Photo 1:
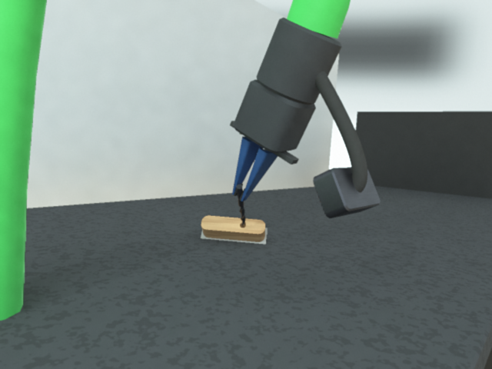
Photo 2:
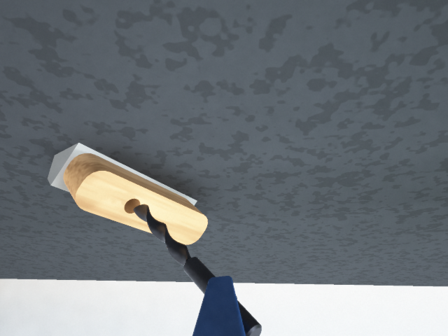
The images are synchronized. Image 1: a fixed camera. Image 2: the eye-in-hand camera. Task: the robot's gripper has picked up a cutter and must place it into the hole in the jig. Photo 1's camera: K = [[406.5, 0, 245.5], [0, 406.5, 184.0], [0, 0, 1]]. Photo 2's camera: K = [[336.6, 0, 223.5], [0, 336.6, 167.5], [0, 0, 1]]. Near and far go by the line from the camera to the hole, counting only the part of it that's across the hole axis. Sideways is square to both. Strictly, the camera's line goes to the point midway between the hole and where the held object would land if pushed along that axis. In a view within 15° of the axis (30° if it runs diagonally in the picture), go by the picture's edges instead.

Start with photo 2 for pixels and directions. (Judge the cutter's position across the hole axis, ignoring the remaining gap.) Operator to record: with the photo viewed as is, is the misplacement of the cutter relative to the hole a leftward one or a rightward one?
Rightward

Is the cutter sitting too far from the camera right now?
No

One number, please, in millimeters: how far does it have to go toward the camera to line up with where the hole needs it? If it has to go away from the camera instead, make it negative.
-2 mm
